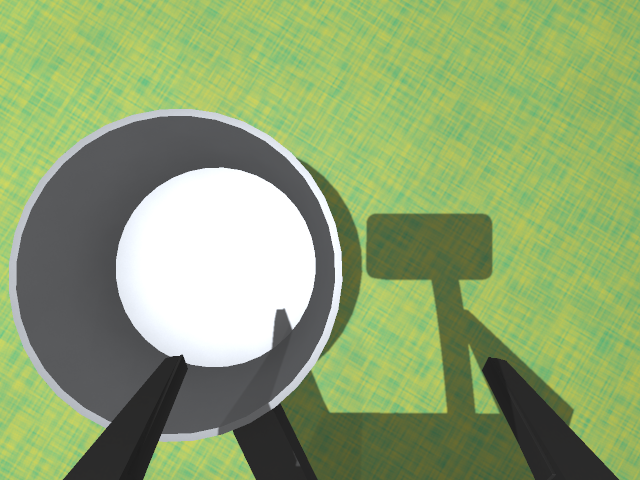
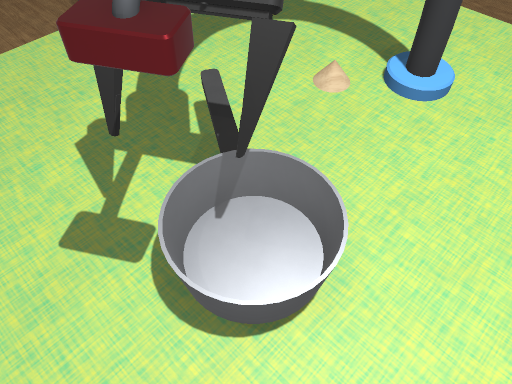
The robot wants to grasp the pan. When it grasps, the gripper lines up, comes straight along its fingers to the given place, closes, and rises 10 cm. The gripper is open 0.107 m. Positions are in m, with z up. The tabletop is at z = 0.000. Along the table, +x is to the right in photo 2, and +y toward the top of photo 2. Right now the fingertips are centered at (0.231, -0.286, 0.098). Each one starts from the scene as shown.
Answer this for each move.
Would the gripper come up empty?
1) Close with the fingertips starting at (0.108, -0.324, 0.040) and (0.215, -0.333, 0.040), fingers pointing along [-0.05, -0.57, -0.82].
Yes
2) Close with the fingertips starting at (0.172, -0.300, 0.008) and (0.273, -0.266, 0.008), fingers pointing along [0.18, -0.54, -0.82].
Yes
